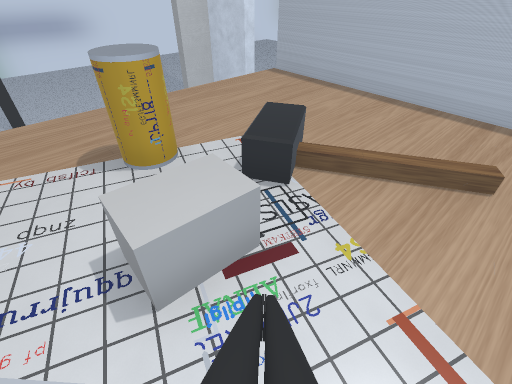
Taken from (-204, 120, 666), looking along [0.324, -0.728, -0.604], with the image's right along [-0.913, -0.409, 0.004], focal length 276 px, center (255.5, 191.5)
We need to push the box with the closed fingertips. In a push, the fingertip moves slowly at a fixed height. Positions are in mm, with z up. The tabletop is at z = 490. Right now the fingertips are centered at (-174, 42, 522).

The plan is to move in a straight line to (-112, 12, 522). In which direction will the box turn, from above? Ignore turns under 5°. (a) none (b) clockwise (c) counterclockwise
a

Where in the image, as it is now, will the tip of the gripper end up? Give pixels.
(198, 236)

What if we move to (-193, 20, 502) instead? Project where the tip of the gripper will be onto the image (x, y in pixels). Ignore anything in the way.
(302, 306)

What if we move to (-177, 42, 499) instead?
(266, 329)
